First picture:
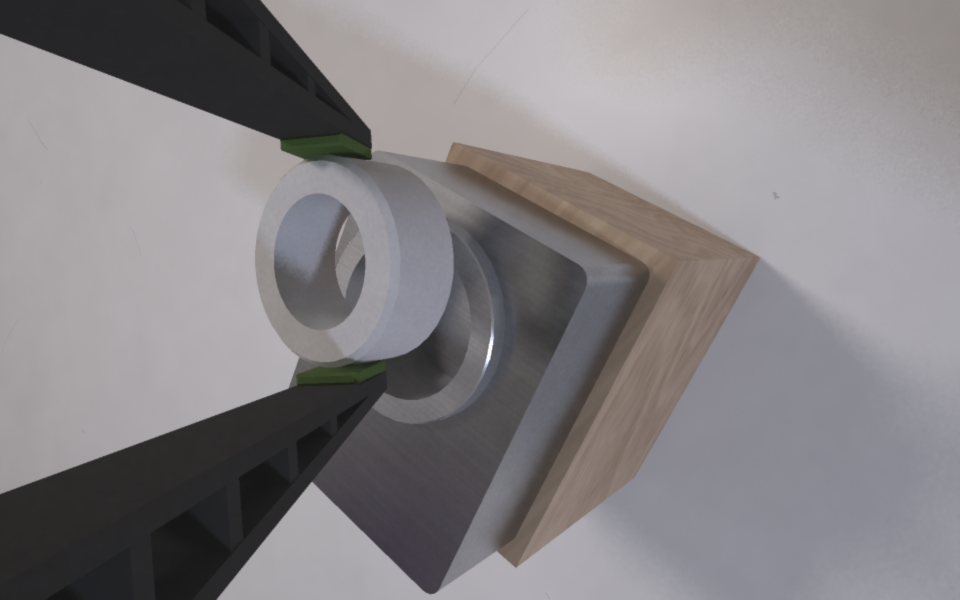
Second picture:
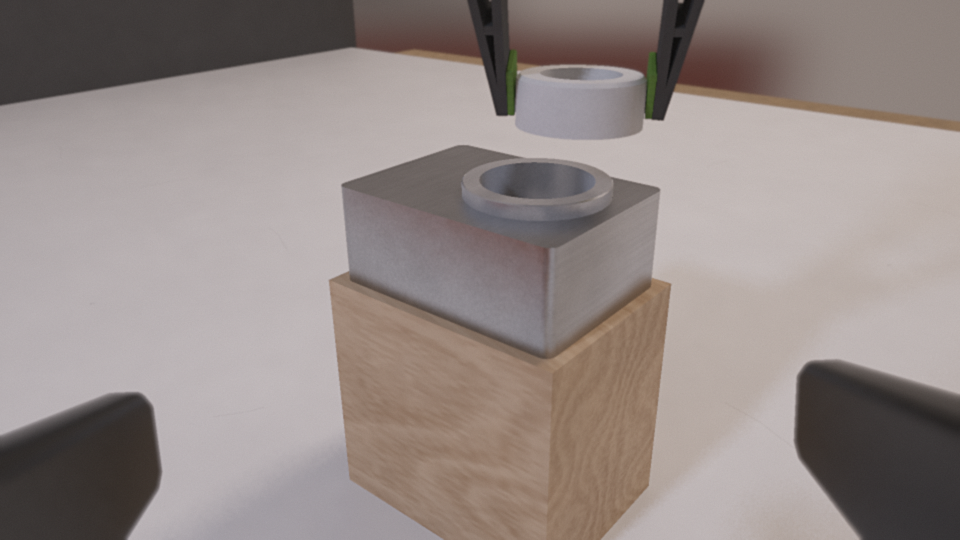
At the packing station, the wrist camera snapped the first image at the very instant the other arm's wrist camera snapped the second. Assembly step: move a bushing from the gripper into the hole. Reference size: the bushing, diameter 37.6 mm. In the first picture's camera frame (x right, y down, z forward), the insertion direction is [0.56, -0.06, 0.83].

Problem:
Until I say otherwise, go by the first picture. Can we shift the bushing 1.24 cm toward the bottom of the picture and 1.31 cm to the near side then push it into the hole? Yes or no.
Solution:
No. That move goes the wrong way. Tilt the bushing's back end 2° to the near side, pivoting on its leading end. Shift the bushing 1.24 cm toward the bottom of the picture and 1.31 cm to the far side. Then push it straight in.

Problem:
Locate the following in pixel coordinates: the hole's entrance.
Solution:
(403, 318)

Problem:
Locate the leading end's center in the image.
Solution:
(377, 261)

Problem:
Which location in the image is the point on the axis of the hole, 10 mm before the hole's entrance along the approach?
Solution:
(373, 322)

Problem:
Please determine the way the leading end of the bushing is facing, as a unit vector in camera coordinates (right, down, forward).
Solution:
[0.59, -0.06, 0.81]

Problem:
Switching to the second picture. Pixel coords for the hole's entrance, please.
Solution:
(537, 179)

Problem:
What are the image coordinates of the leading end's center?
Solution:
(578, 125)

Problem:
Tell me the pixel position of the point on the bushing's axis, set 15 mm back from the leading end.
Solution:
(581, 73)

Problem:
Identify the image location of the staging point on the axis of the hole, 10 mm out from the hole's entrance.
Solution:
(537, 149)

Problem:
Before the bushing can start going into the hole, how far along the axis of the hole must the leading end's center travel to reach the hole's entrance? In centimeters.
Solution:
2.15 cm

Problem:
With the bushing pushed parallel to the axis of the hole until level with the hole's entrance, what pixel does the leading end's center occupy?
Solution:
(575, 193)

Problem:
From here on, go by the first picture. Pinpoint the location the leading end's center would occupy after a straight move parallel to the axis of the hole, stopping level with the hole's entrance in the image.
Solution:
(443, 260)
